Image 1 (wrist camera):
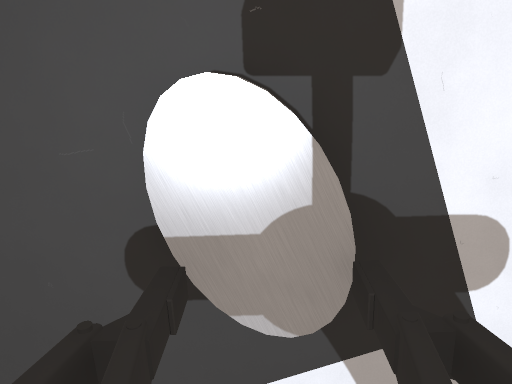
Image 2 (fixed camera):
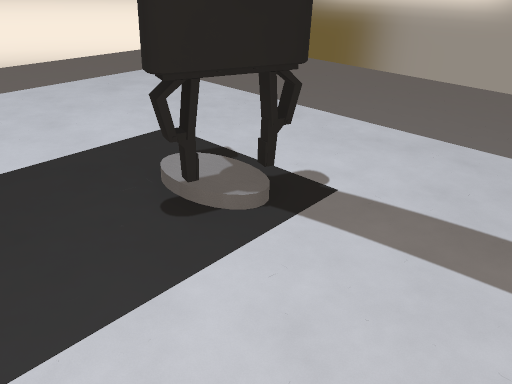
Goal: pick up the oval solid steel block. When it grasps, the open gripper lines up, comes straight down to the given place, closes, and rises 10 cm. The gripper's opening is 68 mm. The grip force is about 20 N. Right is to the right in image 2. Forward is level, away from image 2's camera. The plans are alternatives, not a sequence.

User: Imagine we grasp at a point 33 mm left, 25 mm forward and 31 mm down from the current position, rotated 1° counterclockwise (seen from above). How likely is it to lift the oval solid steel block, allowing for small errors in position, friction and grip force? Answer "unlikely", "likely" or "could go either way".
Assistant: unlikely

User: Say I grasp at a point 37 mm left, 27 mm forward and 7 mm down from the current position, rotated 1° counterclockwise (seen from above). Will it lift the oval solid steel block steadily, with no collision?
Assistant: No

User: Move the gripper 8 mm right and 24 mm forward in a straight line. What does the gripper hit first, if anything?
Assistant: Nothing
